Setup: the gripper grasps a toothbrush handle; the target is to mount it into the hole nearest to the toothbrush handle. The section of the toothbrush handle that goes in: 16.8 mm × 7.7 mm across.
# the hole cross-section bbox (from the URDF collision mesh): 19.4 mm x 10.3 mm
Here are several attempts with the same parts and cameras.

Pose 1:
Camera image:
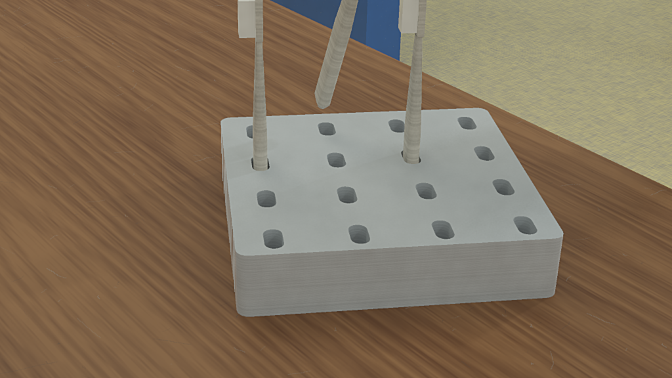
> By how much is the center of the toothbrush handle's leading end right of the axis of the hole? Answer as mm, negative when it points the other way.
-4

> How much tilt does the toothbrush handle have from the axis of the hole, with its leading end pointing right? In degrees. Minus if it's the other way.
-12.7

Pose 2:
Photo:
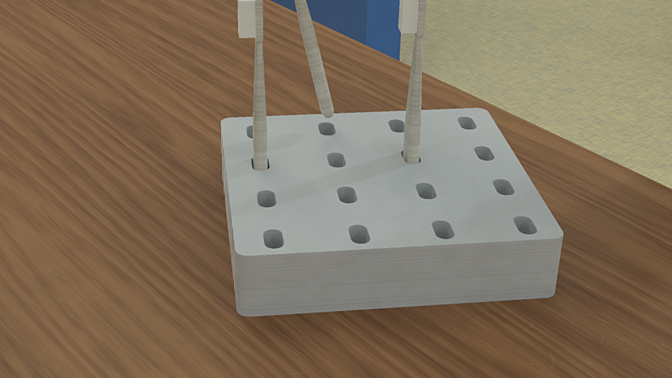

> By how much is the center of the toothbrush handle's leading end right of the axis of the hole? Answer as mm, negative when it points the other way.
1

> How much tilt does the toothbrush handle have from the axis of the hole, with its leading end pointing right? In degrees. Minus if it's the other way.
14.1
